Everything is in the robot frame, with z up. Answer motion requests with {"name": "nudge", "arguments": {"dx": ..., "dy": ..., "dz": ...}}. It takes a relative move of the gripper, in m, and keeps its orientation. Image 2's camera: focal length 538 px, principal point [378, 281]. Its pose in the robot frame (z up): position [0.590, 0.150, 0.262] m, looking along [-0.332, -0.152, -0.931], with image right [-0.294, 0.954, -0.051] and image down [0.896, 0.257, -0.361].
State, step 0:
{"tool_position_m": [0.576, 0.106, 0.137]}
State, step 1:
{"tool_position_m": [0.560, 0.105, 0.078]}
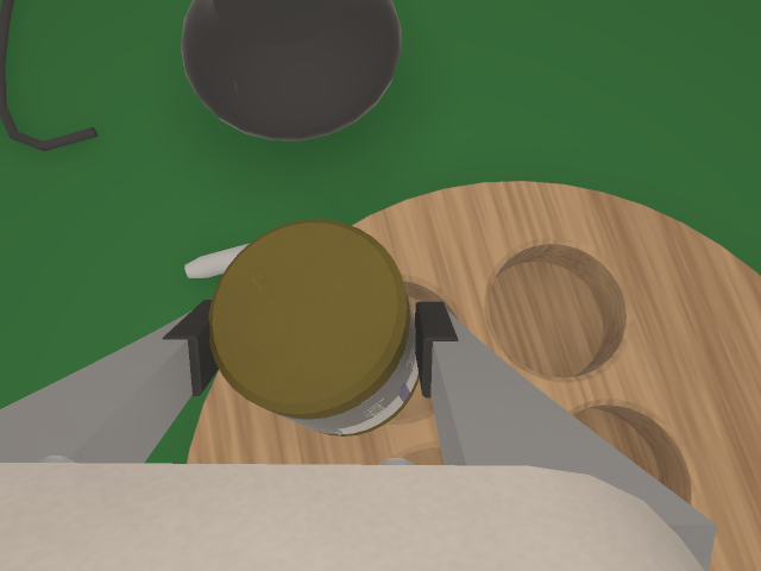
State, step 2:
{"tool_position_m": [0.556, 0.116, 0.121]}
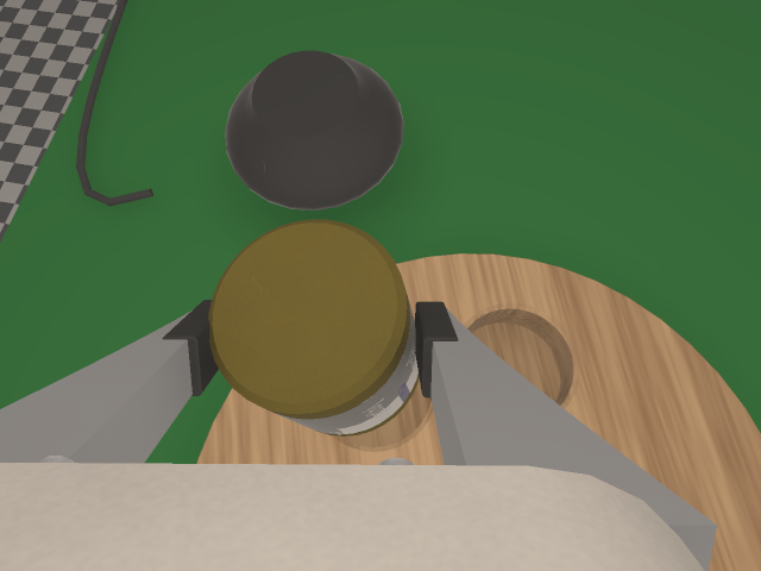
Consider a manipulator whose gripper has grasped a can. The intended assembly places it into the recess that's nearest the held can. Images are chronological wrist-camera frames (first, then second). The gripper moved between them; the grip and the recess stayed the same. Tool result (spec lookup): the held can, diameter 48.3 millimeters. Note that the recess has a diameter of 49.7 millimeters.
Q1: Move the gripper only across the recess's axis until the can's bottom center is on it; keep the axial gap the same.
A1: {"name": "nudge", "arguments": {"dx": -0.003, "dy": 0.004, "dz": 0.000}}
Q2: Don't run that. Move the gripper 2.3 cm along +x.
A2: {"name": "nudge", "arguments": {"dx": 0.023, "dy": 0.000, "dz": 0.000}}
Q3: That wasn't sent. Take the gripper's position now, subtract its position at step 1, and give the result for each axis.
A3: [-0.004, 0.011, 0.043]
